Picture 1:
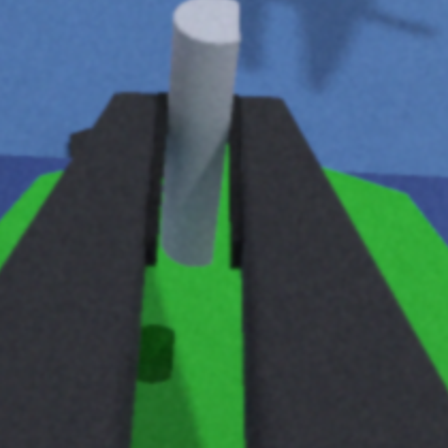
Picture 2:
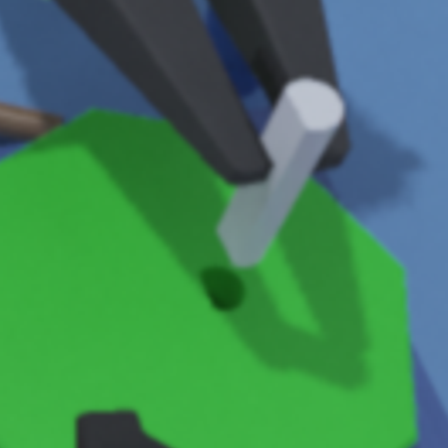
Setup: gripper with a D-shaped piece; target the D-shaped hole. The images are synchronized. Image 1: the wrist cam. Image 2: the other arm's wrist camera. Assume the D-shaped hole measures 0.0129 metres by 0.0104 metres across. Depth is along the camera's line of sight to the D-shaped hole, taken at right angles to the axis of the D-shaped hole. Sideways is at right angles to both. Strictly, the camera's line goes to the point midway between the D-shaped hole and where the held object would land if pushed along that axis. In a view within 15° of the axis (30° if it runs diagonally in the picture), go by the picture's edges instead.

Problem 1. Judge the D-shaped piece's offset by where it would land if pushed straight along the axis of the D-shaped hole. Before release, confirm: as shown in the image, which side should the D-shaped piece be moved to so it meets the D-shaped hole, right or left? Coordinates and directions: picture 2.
Right
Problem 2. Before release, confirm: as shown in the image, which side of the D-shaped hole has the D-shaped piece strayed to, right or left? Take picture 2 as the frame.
Left
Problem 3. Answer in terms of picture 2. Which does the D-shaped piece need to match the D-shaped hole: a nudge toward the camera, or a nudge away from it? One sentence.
It needs a nudge away from the camera.
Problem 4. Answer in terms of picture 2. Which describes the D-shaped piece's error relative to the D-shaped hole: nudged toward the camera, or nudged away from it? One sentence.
It's nudged toward the camera.
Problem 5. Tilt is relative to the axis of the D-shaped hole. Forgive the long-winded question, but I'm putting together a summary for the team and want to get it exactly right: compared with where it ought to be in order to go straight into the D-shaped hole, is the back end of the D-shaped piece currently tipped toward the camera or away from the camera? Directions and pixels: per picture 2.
Toward
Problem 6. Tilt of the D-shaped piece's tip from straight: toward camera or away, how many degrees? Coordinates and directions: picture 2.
Away, 2°
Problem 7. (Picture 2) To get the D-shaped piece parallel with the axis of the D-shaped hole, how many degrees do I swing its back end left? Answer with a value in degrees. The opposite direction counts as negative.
-2
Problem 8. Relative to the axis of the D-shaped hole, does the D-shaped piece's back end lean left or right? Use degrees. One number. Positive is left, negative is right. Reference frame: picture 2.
+2
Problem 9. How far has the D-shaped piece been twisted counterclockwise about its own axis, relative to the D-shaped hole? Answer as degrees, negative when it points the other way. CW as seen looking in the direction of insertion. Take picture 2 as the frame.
+1
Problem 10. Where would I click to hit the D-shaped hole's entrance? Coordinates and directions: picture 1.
[153, 352]
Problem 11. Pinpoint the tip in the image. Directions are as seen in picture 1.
[193, 241]
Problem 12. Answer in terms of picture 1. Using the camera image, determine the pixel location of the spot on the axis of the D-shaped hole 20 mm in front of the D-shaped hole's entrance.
[151, 287]
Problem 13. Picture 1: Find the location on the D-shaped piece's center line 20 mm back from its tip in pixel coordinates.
[201, 158]
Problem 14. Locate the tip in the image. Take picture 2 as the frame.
[238, 244]
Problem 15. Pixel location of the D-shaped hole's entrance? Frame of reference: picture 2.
[219, 288]
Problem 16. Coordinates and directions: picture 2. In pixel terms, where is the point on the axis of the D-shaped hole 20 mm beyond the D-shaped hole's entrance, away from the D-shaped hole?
[247, 241]
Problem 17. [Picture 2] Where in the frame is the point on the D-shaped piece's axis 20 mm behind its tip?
[267, 190]
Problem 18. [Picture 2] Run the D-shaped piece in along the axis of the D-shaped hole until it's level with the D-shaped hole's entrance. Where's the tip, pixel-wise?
[200, 309]
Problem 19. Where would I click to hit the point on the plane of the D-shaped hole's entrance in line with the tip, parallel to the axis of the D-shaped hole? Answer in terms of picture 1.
[190, 334]
